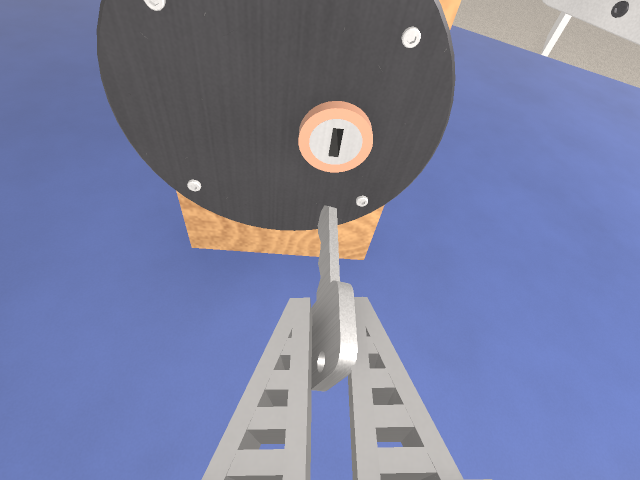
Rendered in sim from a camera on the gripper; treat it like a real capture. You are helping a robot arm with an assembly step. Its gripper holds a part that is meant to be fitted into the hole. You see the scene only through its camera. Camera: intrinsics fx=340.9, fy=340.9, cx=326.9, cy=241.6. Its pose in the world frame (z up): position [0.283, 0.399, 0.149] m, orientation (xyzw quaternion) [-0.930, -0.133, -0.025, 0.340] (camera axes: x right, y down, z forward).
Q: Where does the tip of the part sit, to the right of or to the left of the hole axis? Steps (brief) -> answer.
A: Tip at [326, 209], hole at [335, 143]
Gap along the axis ≈ 13.3 mm
Pushed straight in, it lands at [326, 177]
Its miss has a component of 10.8 px to the left
Scale that way ≈ 3.53 px/mm
Offset = 10.8 / 3.53 = 3.1 mm
Answer: left
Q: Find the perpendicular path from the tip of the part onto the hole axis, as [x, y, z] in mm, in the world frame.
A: [1.0, 0.2, 12.2]
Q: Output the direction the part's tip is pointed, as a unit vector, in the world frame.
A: [-0.25, 0.97, 0.00]
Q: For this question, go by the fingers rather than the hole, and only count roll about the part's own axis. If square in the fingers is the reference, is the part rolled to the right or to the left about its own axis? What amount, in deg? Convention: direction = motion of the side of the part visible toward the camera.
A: right, 23 degrees
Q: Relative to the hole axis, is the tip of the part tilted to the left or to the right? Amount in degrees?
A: 0 degrees
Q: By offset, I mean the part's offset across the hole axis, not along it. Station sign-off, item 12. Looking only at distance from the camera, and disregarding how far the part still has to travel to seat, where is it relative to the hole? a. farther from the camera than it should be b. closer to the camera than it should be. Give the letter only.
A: a
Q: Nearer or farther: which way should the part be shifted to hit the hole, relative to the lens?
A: Nearer
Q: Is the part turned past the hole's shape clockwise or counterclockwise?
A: clockwise
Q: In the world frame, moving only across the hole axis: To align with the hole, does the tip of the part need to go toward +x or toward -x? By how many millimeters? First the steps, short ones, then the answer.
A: Move to the right ≈ 3.1 mm, along [0.96, 0.24, 0.17]
Move further from the camera ≈ -11.8 mm, along [0.16, 0.04, -0.99]
x: 3.1 × 0.96 + -11.8 × 0.16 = 1.1 mm
Answer: +x, 1.1 mm
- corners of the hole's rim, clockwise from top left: [333, 127], [343, 129], [338, 157], [328, 156]
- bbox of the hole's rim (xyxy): [328, 127, 343, 157]
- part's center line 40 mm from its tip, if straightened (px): [328, 353]
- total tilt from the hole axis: 0 degrees
